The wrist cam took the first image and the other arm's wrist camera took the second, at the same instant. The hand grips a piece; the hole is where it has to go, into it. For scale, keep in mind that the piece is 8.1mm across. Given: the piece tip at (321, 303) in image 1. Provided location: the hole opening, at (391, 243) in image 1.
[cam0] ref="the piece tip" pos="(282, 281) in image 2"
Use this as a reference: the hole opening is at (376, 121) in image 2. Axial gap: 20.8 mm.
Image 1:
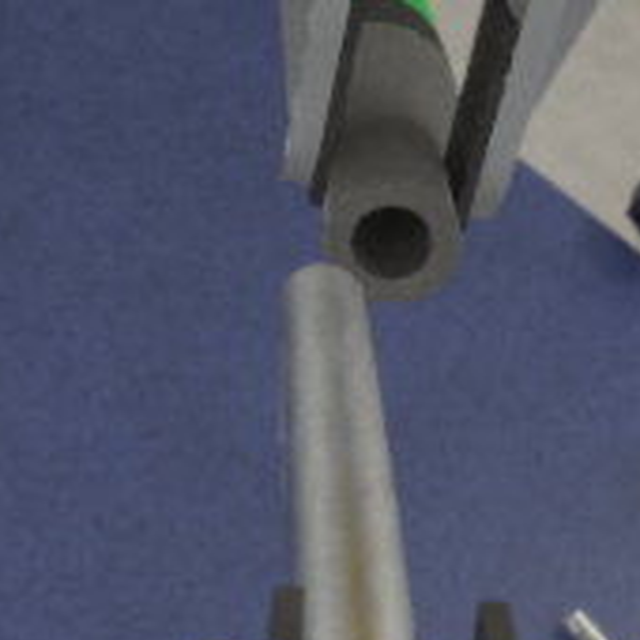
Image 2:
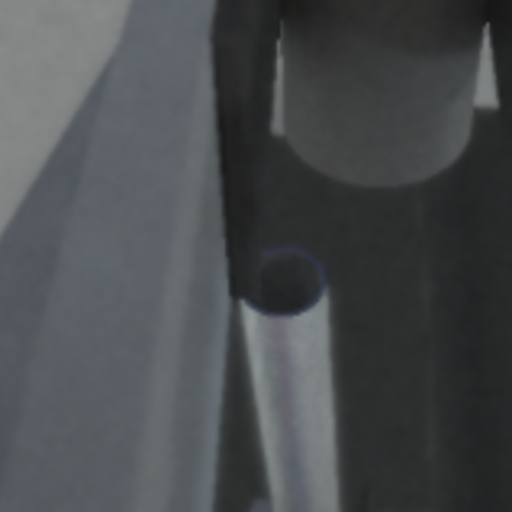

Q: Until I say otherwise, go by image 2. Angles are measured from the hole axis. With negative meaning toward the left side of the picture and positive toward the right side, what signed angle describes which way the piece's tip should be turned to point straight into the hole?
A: +3°

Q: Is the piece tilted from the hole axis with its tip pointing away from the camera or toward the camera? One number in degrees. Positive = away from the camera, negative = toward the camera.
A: -1

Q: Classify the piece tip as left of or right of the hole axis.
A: left
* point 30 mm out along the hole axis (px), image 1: (403, 359)
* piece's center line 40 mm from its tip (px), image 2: (303, 476)
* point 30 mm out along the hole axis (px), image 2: (359, 340)
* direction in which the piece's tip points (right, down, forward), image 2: [-0.04, -0.79, -0.62]
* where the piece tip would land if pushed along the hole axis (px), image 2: (280, 119)
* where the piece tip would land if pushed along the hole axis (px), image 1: (323, 229)
